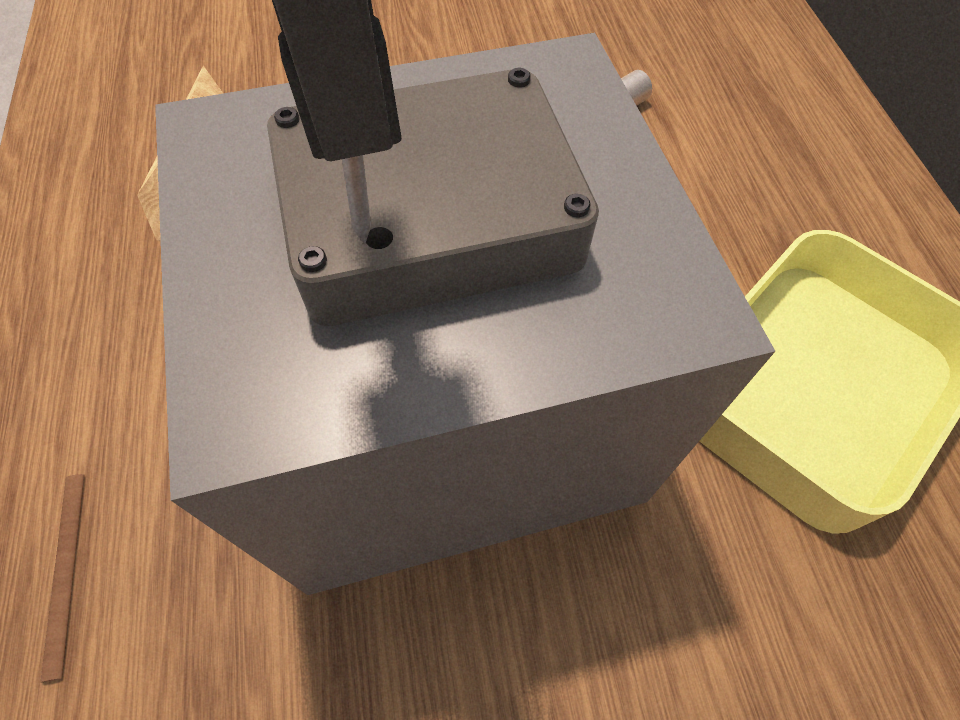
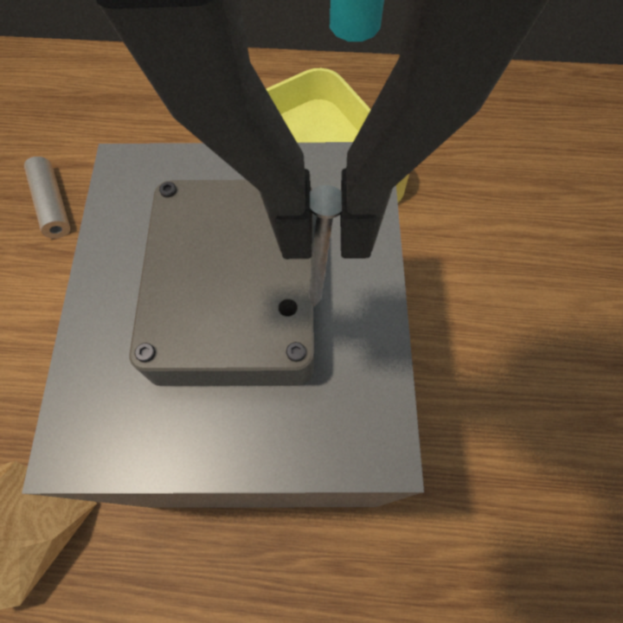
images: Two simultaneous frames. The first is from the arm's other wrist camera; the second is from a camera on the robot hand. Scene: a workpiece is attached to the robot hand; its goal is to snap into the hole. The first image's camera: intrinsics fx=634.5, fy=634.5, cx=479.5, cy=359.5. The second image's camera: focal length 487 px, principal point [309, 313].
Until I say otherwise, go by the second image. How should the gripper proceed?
Tilt the workpiece's top 3 degrees to the left and 3 degrees toward the viewer, pivoting on its lower end. Shift the workpiece 8.3 mm to the left and 4.1 mm away from the viewer. Then guide it straight in.
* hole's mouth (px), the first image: [379, 237]
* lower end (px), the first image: [364, 243]
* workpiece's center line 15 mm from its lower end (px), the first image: [357, 194]
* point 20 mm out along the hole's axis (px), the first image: [366, 173]
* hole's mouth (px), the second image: [287, 307]
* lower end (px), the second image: [314, 305]
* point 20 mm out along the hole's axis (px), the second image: [284, 279]
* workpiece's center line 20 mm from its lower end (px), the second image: [318, 271]
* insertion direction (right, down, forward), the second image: [0.01, 0.40, 0.92]
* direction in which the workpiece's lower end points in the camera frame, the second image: [-0.05, 0.45, 0.89]
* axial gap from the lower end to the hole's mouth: 9.4 mm
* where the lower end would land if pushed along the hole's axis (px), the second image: [314, 317]
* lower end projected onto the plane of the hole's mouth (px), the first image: [370, 270]
